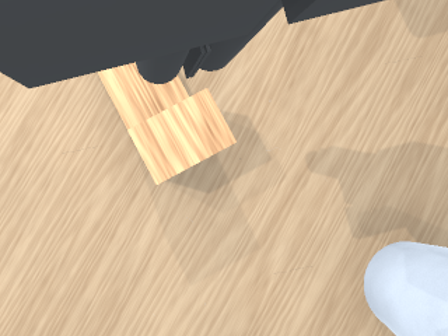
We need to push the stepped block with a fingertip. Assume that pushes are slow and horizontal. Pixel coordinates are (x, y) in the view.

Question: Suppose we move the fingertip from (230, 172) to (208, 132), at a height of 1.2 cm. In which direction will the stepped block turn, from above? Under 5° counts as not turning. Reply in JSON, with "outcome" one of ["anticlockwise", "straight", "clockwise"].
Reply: {"outcome": "anticlockwise"}
